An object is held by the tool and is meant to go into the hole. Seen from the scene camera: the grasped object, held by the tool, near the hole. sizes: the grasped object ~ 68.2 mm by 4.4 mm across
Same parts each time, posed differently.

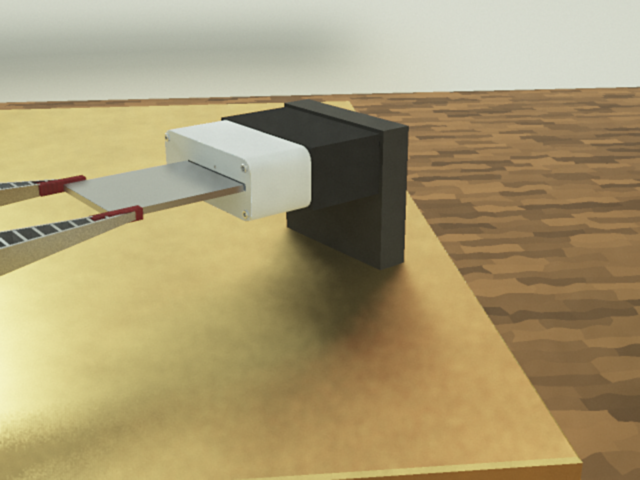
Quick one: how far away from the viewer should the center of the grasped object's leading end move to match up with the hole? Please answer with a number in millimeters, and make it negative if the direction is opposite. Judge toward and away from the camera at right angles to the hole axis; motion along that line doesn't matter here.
0.0
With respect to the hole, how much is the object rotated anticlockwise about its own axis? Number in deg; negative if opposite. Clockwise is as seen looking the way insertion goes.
0
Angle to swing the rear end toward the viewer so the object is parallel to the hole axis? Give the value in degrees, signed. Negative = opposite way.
0
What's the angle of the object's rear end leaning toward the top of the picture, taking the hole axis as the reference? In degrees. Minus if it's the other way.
0
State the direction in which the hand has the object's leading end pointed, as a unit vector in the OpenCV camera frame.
[0.79, -0.22, 0.57]
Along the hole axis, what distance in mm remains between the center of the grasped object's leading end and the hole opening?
1.4 mm

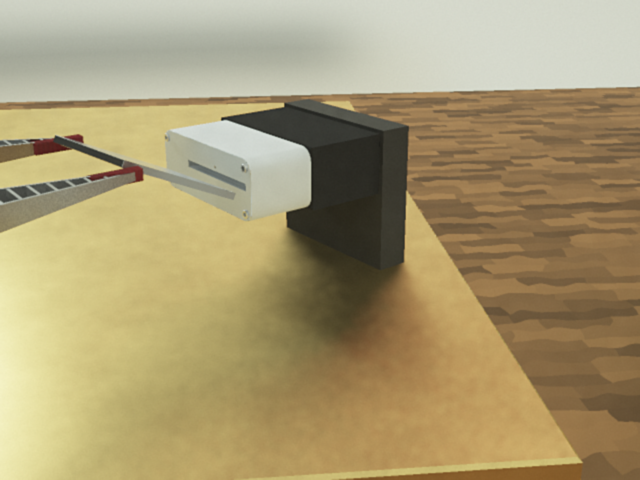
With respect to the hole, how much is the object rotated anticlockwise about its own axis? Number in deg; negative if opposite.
0
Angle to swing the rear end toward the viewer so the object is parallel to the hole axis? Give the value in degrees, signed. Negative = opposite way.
-17
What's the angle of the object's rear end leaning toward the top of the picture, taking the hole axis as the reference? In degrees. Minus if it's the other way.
21
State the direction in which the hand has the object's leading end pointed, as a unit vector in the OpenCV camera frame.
[0.61, 0.16, 0.77]
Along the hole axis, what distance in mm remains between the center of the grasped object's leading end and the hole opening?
13.2 mm

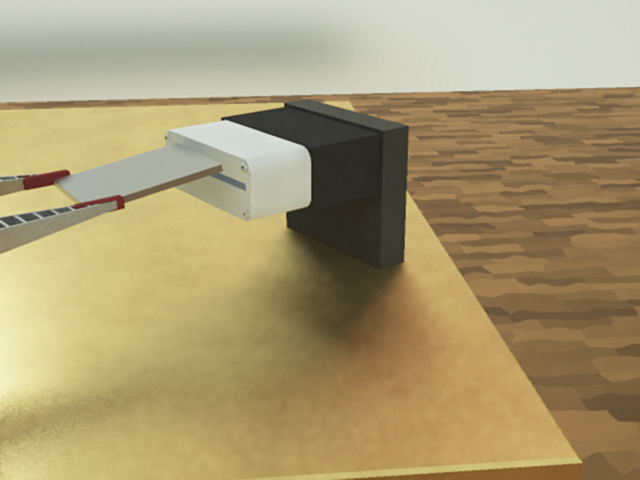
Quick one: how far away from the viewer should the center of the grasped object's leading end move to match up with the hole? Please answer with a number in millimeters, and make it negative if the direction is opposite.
-8.4
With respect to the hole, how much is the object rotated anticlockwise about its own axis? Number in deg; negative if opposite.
2
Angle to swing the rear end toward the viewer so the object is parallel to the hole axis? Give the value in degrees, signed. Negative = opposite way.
8
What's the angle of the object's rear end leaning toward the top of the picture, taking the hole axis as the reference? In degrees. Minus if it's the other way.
-6
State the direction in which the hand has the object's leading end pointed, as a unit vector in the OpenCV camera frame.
[0.84, -0.33, 0.44]
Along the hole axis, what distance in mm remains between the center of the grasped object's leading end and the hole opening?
4.1 mm

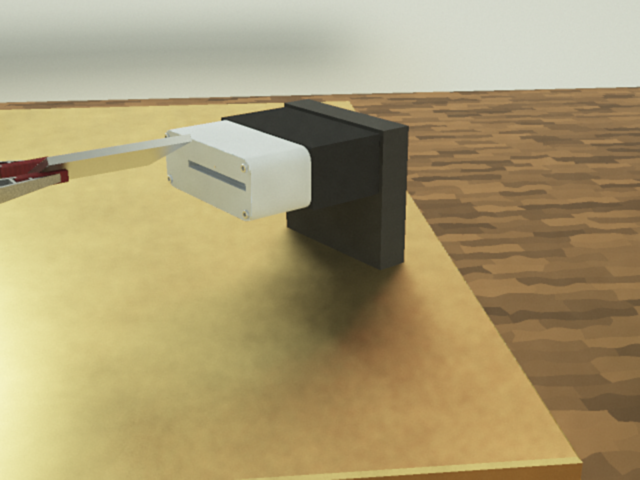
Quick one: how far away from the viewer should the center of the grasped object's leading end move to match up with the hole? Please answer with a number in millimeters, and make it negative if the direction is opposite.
-2.6
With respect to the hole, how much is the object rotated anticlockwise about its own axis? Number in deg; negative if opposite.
25
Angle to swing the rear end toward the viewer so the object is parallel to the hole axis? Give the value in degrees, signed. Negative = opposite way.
2
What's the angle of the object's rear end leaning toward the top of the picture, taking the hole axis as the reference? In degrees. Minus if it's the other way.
1
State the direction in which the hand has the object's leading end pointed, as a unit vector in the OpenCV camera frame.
[0.81, -0.21, 0.55]
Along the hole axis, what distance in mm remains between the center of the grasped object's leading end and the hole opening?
27.3 mm

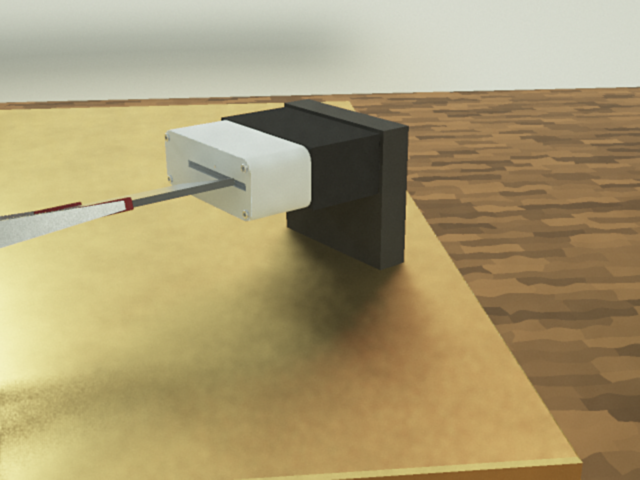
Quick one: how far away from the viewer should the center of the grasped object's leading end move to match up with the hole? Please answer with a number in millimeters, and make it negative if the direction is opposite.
-2.4
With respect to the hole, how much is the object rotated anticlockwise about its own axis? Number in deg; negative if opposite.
17
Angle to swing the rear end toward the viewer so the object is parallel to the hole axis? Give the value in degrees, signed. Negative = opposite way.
0
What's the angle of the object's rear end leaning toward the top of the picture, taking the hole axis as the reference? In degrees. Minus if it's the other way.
0
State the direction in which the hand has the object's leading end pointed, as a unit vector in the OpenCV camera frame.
[0.79, -0.22, 0.57]
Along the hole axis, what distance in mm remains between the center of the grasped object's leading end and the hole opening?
6.0 mm

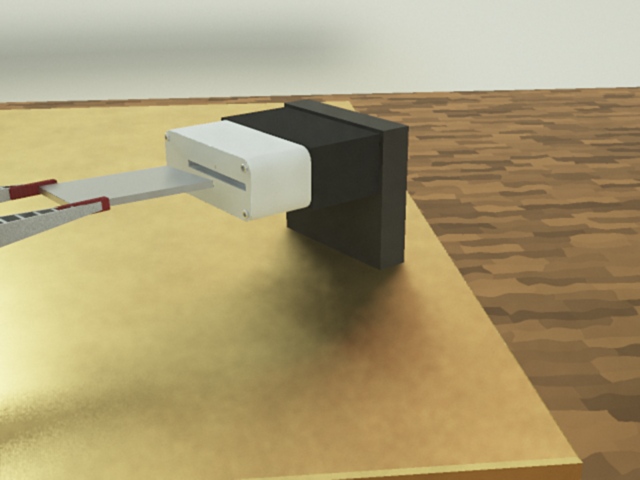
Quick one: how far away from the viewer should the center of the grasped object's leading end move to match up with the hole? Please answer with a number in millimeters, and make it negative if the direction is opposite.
-7.6
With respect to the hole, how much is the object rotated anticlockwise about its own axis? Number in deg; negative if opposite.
6
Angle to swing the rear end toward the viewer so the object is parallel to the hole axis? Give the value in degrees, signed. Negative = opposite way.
4
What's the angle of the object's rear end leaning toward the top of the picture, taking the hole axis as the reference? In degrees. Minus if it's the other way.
2
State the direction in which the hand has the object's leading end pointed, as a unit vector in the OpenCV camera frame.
[0.84, -0.19, 0.51]
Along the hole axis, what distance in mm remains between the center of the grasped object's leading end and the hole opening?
14.5 mm

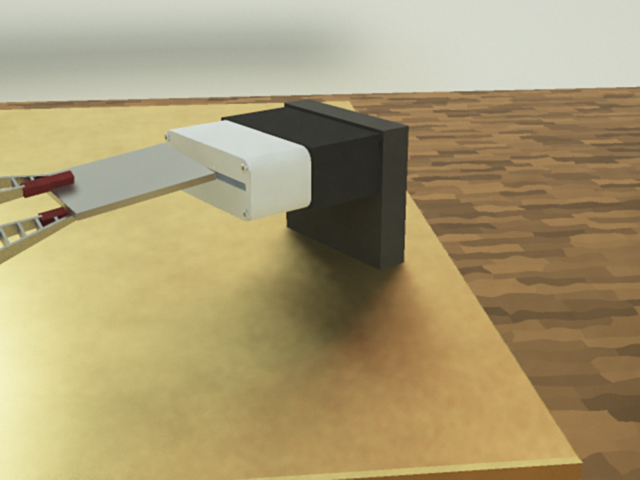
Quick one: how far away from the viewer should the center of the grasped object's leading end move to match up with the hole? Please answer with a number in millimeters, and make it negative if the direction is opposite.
5.3
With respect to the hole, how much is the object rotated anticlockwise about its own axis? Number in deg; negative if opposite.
-3
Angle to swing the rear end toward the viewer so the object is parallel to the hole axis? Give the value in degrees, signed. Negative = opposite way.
5
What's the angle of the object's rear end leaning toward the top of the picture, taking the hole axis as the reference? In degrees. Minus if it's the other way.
-4
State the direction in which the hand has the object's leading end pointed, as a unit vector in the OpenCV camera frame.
[0.82, -0.30, 0.49]
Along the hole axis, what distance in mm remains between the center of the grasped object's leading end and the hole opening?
19.1 mm

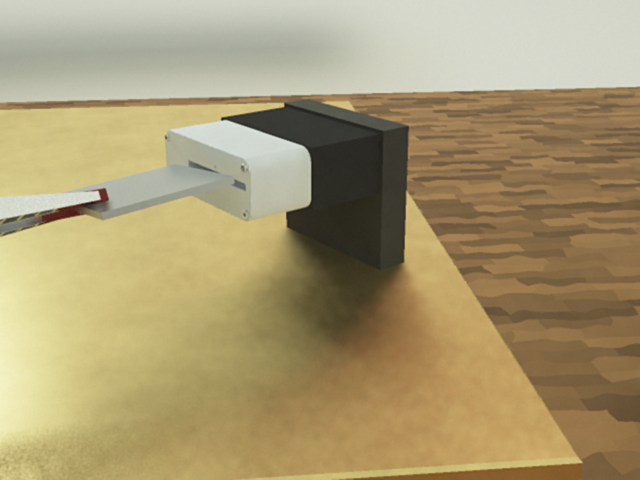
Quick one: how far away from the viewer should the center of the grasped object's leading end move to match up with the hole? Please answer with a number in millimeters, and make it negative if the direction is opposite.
8.3
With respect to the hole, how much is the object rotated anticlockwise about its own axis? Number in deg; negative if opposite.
6
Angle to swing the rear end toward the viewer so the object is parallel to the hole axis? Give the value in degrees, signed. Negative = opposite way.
-1
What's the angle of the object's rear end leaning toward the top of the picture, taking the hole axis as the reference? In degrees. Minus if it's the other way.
-3
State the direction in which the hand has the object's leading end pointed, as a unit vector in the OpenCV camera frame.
[0.77, -0.27, 0.58]
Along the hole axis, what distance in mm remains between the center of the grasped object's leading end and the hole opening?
12.6 mm
